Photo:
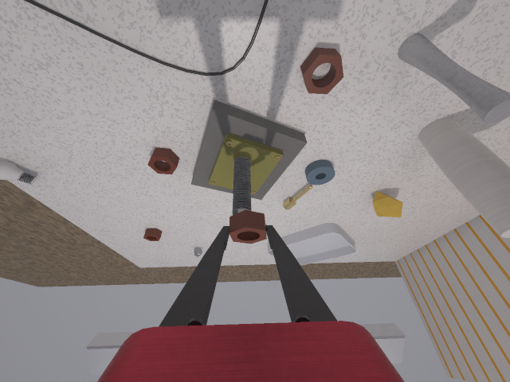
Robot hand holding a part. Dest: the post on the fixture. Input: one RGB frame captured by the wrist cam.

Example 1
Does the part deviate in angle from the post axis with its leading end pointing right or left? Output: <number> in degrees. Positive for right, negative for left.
0
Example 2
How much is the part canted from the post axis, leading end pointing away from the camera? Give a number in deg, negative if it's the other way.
0
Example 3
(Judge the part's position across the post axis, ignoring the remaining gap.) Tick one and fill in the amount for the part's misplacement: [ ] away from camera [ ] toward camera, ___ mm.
Toward camera, 4.0 mm
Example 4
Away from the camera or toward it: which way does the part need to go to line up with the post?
away
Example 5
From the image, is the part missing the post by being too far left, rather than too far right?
No
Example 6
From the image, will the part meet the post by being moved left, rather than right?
Yes
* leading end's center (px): [248, 219]
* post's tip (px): [241, 214]
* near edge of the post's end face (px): [241, 209]
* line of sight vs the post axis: 60°
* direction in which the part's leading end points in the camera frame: [-0.03, -0.79, 0.61]
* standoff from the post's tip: 8.4 mm
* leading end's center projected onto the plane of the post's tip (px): [248, 212]
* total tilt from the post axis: 0°
